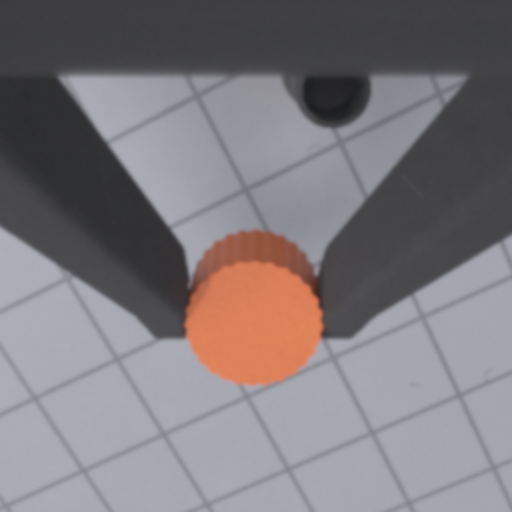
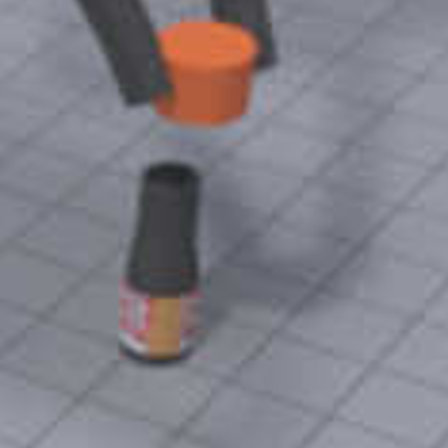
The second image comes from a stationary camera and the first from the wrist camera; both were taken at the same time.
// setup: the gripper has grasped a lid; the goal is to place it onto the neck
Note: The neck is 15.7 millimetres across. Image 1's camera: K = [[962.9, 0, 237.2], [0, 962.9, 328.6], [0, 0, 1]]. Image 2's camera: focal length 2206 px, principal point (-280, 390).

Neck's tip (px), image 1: (333, 90)
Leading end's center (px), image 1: (254, 289)
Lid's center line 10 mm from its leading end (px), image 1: (253, 312)
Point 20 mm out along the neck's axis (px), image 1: (343, 109)
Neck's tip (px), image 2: (171, 175)
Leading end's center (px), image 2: (199, 102)
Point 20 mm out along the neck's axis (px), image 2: (178, 105)
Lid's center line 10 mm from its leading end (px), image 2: (203, 64)
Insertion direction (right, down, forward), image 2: [0.03, 0.82, 0.56]
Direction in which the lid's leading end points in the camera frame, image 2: [0.04, 0.80, 0.60]
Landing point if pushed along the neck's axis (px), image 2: (185, 241)
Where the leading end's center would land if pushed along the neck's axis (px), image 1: (251, 226)

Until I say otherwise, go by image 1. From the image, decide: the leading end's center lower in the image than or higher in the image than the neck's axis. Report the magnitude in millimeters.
29 mm lower

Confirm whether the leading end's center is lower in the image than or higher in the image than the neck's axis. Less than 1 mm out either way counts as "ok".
Lower

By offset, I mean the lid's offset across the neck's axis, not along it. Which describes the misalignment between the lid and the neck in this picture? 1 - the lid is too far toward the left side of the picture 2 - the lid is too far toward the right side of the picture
1

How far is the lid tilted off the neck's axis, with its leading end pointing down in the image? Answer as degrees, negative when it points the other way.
-2

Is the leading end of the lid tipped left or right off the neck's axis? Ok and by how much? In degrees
1° right
